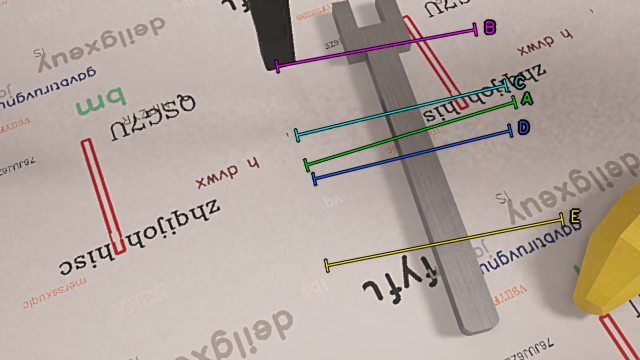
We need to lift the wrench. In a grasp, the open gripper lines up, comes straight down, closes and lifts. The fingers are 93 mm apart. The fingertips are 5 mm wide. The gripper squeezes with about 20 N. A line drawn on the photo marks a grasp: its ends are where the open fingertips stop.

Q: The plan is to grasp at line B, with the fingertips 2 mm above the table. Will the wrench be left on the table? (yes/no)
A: no
